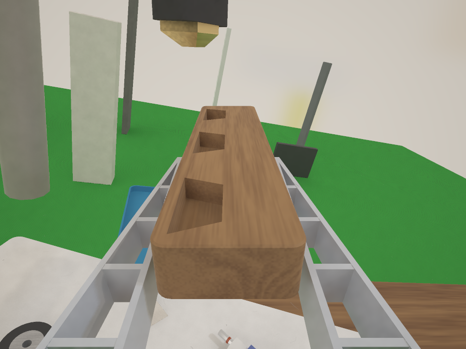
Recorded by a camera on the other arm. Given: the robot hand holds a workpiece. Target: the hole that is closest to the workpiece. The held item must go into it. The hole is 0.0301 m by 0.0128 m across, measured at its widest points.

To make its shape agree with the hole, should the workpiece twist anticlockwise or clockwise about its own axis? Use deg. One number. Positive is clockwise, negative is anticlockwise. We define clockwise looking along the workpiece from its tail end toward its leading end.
-20

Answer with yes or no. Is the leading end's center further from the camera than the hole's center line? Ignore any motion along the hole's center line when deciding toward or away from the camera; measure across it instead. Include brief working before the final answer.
Leading end at (194, 46), hole at (210, 141)
Gap along the axis ≈ 38.7 mm
Pushed straight in, it lands at (199, 145)
Its miss has a component of 3.7 px nearer to the camera
Scale that way ≈ 0.74 px/mm
Offset = 3.7 / 0.74 = 5.0 mm
Final answer: No
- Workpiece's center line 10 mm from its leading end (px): (194, 16)
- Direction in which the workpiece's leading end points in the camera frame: [-0.04, 0.91, 0.42]
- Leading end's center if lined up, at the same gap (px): (207, 46)
